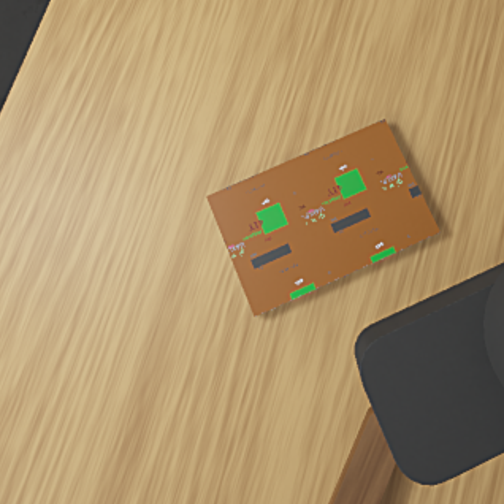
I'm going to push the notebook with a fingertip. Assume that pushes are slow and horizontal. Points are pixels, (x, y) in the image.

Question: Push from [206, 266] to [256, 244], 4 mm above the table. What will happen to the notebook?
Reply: It slides along with almost no turn.
